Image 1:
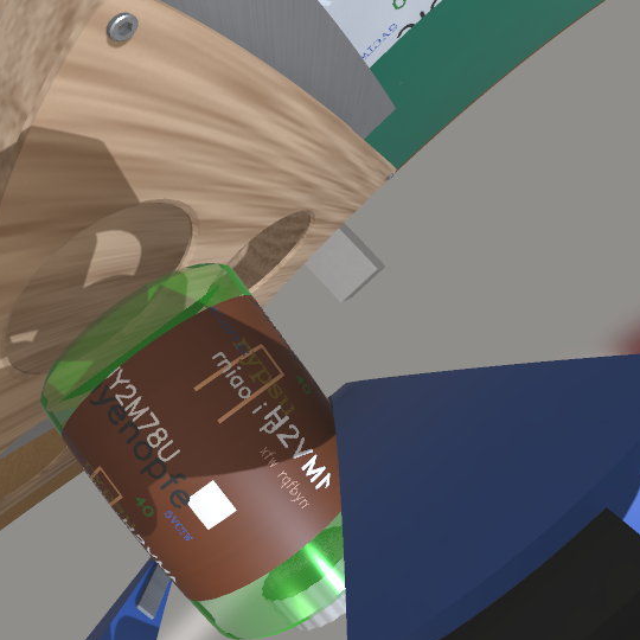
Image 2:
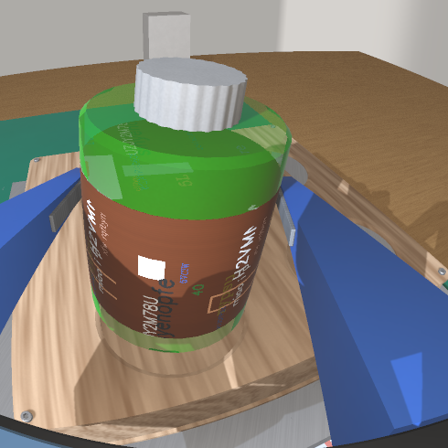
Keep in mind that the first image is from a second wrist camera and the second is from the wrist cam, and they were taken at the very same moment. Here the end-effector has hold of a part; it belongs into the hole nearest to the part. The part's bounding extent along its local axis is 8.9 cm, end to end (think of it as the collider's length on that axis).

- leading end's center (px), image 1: (135, 335)
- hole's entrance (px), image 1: (106, 297)
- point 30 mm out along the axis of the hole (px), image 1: (172, 375)
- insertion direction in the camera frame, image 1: [-0.67, -0.74, -0.06]
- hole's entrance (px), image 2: (171, 309)
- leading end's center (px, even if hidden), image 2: (169, 291)
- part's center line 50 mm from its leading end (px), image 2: (178, 189)
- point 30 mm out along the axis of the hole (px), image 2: (167, 264)
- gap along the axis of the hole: 15.1 mm
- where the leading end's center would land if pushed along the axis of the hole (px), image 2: (171, 312)
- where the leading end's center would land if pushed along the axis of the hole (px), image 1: (103, 297)
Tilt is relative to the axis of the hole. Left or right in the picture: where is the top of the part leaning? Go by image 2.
Right
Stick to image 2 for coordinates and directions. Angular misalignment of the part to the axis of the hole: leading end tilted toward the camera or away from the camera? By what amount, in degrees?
toward, 1 degree
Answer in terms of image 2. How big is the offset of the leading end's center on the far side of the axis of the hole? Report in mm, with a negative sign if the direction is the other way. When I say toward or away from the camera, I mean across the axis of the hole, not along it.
-1.4
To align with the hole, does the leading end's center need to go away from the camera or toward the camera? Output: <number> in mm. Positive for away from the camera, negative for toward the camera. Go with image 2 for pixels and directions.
1.4
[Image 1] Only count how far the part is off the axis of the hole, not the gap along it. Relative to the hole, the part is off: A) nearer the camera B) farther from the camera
A
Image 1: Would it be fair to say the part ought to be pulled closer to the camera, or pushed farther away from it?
pushed
